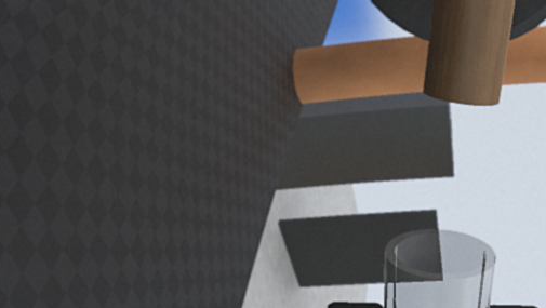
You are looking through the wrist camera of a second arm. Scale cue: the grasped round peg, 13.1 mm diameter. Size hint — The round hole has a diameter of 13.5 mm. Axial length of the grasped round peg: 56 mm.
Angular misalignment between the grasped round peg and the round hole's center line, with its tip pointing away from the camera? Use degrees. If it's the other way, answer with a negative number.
0
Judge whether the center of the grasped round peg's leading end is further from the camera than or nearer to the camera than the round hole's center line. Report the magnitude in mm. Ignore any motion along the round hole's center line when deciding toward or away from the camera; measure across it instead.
23 mm further
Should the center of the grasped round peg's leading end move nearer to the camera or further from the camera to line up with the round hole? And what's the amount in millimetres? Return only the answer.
23 mm nearer
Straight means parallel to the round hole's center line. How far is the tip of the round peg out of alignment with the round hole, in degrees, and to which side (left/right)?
4 degrees, left
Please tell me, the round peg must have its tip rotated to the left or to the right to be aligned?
To the right.
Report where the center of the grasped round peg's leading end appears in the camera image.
(461, 96)
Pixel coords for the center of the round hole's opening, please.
(440, 252)
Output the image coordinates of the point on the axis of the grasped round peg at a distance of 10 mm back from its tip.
(469, 39)
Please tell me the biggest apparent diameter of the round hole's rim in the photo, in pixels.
91
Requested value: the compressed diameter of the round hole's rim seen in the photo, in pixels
41
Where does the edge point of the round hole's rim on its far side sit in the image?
(442, 233)
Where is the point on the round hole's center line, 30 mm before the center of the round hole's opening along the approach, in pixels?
(453, 46)
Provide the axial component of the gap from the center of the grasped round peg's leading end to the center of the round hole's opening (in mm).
19
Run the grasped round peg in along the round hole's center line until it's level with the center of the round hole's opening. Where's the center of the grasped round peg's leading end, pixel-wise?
(454, 197)
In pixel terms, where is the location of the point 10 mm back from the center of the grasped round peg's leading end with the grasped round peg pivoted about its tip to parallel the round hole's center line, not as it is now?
(464, 38)
